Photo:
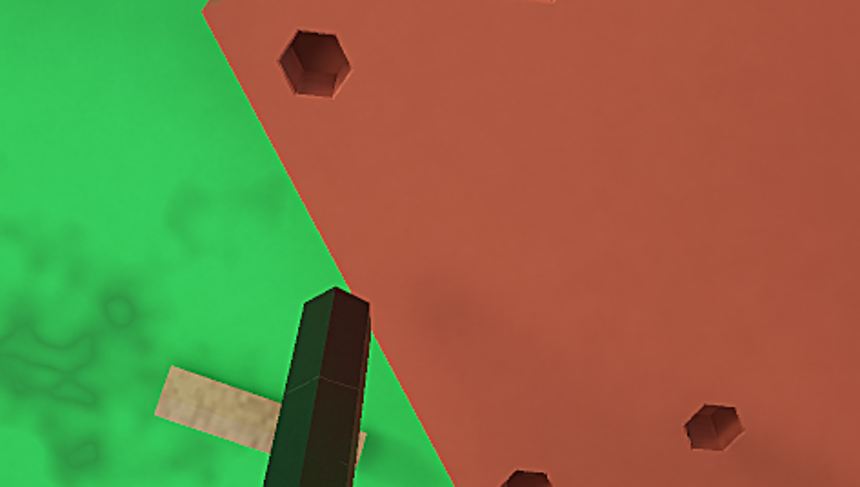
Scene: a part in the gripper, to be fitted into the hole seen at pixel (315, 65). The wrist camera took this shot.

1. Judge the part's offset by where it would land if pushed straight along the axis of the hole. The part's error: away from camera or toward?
Away from the camera.

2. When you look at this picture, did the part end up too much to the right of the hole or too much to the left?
right

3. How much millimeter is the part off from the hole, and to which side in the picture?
9 mm to the right

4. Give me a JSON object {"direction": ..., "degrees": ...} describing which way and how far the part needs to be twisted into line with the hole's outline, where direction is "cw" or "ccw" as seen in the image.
{"direction": "ccw", "degrees": 23}
